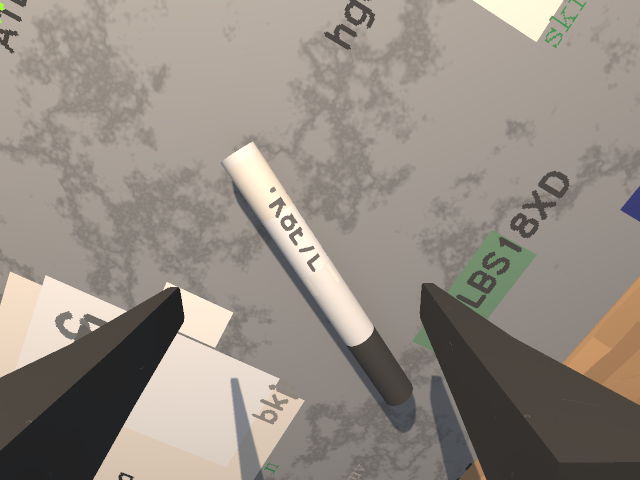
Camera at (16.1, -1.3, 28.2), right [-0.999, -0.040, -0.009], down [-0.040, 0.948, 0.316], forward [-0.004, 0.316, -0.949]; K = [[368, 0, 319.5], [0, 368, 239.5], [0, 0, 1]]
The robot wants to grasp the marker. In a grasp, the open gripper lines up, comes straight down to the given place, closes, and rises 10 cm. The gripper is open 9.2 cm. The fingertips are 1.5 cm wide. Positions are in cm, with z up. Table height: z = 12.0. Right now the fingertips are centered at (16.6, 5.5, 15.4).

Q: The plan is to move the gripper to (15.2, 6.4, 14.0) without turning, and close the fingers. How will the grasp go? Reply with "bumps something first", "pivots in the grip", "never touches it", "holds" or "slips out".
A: never touches it
